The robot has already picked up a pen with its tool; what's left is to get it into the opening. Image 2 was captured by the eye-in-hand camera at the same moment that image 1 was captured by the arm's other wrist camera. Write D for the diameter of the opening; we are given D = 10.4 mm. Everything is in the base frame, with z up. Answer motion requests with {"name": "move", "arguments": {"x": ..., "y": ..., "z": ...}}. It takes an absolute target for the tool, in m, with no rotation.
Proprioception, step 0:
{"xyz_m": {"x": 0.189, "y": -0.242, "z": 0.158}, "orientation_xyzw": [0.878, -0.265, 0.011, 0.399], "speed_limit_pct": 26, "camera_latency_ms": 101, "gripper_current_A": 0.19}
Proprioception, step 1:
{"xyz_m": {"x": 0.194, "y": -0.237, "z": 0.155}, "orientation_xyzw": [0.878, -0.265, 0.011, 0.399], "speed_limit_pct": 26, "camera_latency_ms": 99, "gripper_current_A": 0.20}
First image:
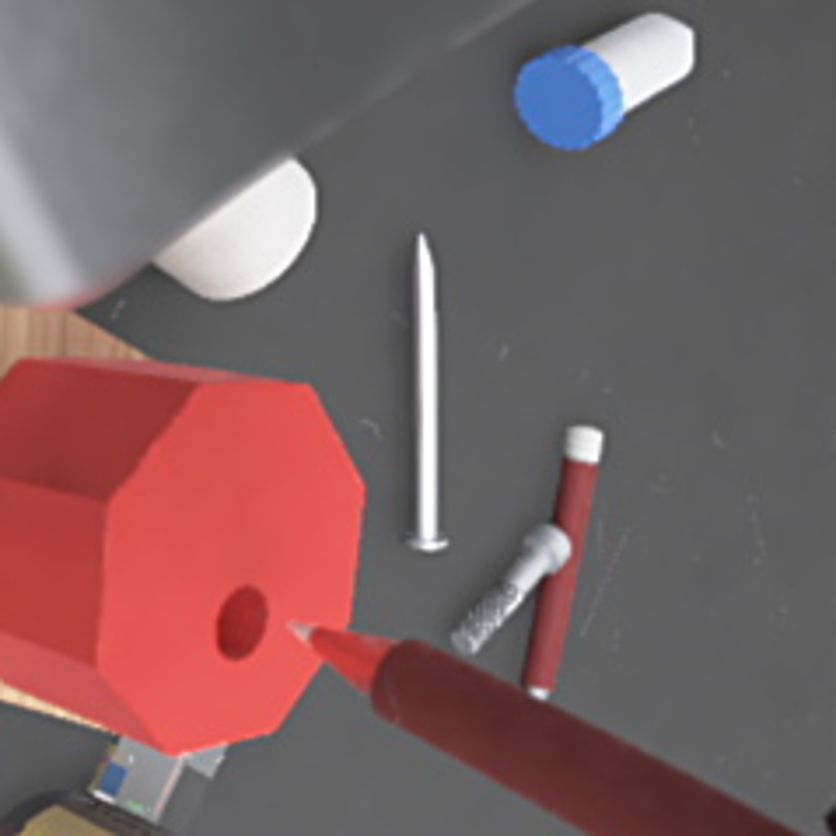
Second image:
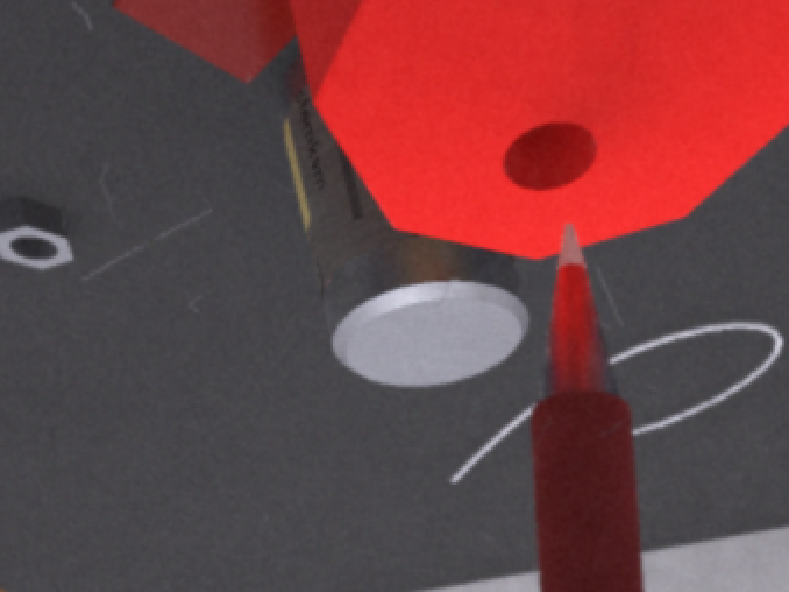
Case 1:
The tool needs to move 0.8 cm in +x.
{"name": "move", "arguments": {"x": 0.202, "y": -0.237, "z": 0.155}}
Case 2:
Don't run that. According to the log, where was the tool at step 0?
{"x": 0.189, "y": -0.242, "z": 0.158}
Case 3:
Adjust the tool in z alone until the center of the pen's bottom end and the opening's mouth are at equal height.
{"name": "move", "arguments": {"x": 0.194, "y": -0.237, "z": 0.145}}
